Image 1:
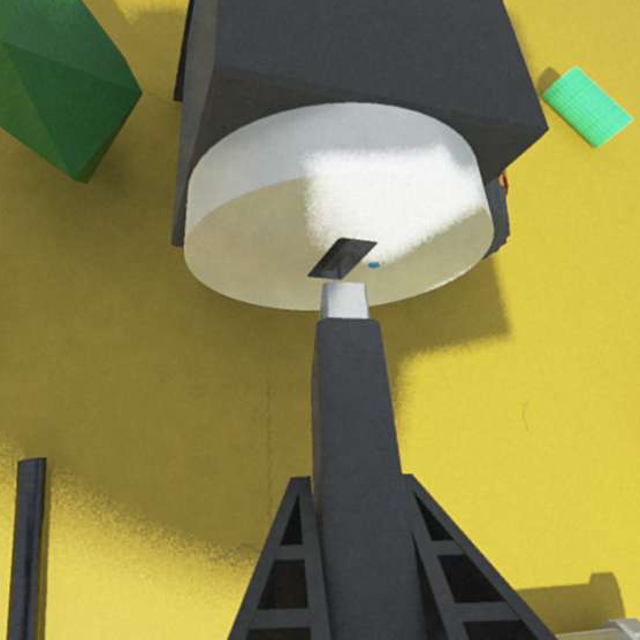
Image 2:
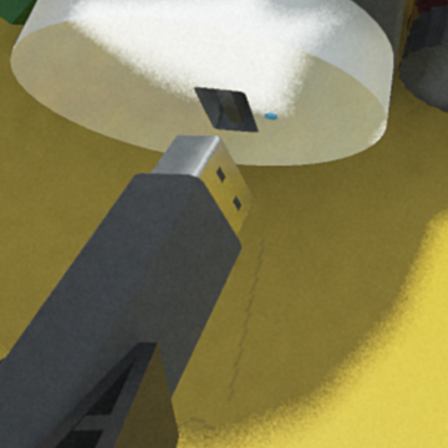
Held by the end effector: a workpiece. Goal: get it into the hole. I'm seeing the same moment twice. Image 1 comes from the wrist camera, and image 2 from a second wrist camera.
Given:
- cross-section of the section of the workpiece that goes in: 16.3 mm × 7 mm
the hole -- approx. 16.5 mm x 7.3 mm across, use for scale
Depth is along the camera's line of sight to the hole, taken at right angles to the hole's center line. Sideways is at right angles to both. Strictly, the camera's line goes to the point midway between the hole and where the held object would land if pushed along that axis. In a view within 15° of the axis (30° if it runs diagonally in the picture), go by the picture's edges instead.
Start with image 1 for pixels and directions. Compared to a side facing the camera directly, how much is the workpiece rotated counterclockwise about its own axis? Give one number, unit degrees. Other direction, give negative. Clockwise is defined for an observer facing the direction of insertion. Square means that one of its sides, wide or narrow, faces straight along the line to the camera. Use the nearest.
-8.0

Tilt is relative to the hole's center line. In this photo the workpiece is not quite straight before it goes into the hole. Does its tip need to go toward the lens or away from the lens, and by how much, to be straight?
Toward the lens, 19.6°

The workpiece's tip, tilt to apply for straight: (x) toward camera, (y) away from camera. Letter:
x

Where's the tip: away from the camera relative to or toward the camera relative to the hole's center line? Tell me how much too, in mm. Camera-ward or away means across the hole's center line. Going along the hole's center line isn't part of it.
away, 2 mm

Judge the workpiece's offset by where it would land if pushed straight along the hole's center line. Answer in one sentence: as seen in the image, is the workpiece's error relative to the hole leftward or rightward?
Its error is leftward.

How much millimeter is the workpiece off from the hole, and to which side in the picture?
1 mm to the left

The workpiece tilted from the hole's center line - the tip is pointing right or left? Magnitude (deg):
right, 0.3°

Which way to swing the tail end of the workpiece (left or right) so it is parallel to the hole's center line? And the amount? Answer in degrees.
right, 0.3°

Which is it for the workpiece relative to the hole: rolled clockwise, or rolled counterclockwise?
counterclockwise

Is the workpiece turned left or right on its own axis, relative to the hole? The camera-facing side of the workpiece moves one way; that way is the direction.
left
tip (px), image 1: (339, 313)
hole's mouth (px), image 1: (340, 260)
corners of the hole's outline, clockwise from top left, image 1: (339, 236), (380, 241), (341, 280), (305, 276)
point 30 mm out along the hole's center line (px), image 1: (357, 443)
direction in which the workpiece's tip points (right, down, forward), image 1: [0.03, -0.66, 0.75]
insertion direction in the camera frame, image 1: [-0.03, -0.87, 0.49]
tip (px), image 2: (217, 169)
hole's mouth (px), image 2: (228, 111)
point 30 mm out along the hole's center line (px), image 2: (175, 309)
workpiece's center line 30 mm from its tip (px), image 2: (103, 367)
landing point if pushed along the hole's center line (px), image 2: (231, 117)
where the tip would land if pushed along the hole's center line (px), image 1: (335, 265)
